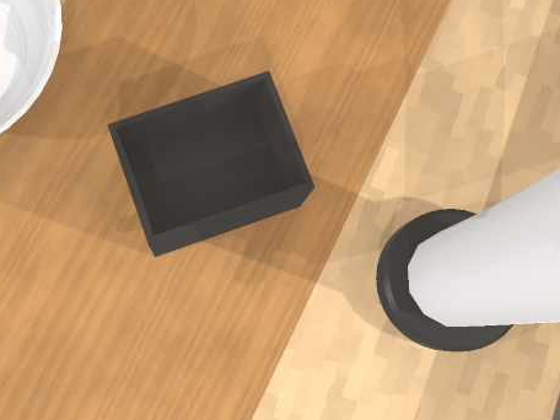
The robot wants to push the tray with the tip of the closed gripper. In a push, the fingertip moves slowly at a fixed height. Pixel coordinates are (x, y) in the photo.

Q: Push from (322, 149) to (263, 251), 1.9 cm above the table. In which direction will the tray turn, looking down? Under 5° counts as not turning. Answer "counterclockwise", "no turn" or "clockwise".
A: clockwise
